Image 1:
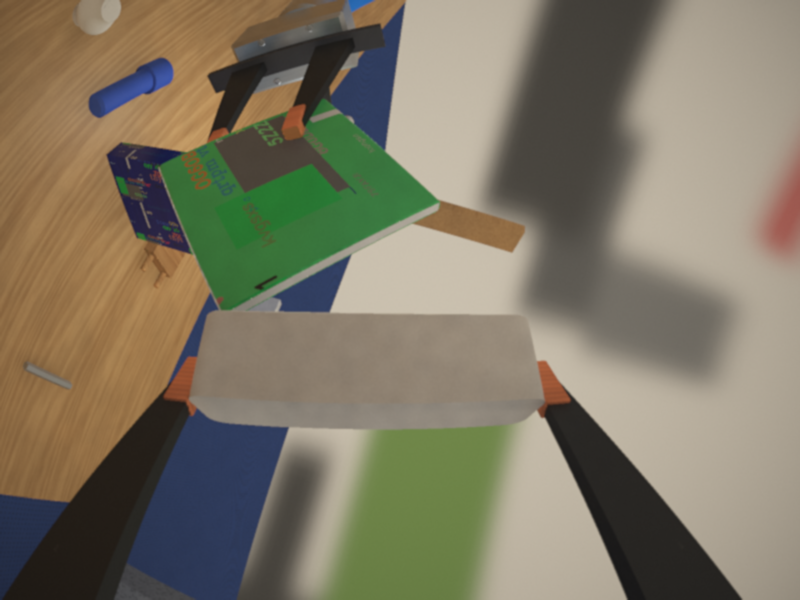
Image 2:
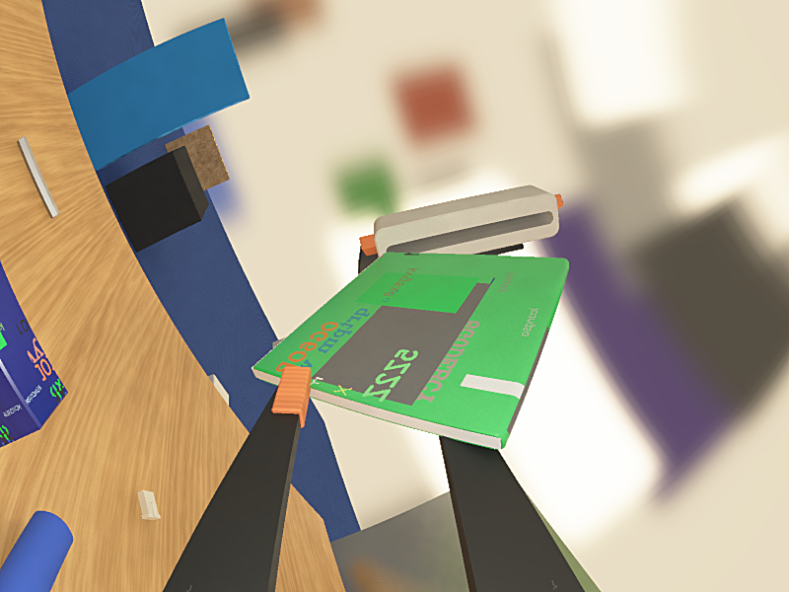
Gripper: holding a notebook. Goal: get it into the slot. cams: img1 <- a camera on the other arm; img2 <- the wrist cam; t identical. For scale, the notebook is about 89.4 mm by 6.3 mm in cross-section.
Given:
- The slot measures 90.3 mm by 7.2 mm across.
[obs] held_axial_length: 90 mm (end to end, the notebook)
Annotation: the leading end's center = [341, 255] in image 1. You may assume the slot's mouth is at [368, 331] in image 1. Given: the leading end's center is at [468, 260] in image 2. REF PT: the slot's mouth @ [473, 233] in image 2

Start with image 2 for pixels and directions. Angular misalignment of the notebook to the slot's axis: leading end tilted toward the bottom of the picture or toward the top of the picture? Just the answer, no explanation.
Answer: Up
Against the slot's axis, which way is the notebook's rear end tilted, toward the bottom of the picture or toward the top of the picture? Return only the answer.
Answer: Down
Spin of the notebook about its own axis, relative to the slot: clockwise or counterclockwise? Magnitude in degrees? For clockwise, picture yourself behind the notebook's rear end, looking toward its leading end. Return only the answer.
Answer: Clockwise, 1°
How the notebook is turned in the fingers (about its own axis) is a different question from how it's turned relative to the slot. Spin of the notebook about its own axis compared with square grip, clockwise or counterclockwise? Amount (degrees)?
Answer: Counterclockwise, 18°
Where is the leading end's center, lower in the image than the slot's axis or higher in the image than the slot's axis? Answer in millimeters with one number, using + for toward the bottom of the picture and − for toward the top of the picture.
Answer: 4.0
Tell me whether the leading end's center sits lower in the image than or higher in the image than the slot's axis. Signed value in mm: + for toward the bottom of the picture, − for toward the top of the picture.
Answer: 4.0
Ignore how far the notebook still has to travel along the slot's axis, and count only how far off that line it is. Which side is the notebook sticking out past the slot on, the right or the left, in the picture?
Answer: left
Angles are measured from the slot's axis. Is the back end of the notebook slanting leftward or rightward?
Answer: It slants leftward.
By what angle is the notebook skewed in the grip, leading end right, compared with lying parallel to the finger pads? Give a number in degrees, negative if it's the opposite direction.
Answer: 33
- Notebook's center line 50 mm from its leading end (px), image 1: [278, 175]
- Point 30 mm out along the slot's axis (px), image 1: [369, 255]
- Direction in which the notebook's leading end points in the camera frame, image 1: [0.59, 0.71, -0.38]
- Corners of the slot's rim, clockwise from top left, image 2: [387, 246], [550, 210], [551, 223], [390, 259]
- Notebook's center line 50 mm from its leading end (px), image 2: [416, 324]
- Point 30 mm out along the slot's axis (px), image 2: [489, 252]
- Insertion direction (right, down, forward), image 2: [-0.06, -0.41, 0.91]
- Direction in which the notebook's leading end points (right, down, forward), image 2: [0.50, -0.51, 0.70]
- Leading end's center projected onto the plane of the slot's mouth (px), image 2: [455, 241]
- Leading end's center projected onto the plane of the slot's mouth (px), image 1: [336, 327]
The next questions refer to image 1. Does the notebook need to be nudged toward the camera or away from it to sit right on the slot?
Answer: Away from it
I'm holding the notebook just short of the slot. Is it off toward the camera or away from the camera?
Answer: It's off toward the camera.
